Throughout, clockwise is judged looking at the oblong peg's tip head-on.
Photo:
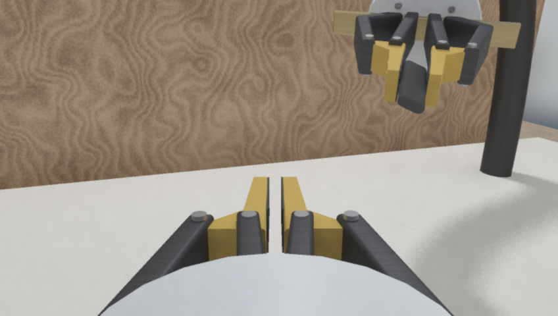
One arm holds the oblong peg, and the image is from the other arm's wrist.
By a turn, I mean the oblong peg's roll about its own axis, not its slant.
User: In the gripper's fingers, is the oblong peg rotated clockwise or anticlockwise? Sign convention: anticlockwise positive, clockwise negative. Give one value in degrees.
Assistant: -24
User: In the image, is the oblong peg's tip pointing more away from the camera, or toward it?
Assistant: toward
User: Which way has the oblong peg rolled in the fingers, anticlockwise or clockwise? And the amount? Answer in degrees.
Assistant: clockwise, 24°
